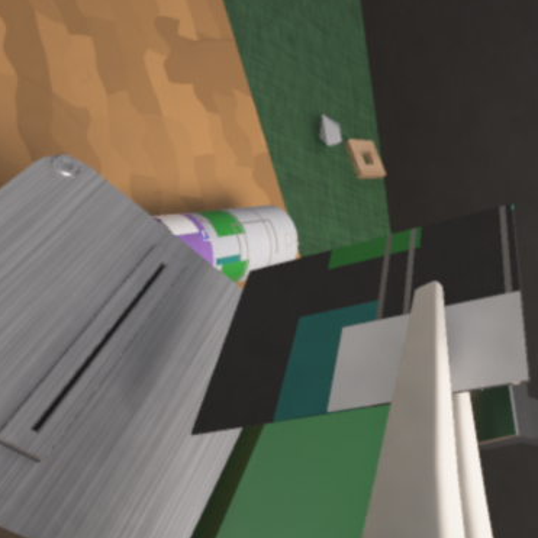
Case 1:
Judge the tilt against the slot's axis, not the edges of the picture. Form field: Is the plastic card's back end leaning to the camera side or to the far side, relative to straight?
The back end leans 13° to the far side.
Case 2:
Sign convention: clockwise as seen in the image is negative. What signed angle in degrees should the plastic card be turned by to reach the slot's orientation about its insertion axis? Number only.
-7
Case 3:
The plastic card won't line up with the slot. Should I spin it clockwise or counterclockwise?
Spin it 7° clockwise.
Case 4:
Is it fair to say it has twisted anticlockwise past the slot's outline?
Yes
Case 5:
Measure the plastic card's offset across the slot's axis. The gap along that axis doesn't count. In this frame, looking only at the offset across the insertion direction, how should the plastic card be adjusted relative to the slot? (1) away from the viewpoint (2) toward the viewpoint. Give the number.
2
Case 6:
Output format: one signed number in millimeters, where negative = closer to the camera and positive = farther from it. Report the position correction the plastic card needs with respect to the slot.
-19.2
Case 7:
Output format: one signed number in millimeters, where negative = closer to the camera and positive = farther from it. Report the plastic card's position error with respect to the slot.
19.2
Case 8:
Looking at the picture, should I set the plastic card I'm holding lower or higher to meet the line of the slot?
higher
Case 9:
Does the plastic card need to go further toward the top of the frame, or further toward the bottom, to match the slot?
Further toward the top
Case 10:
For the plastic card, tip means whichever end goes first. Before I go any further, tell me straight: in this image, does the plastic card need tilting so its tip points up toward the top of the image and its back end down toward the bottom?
No
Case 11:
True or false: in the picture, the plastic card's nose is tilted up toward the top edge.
True
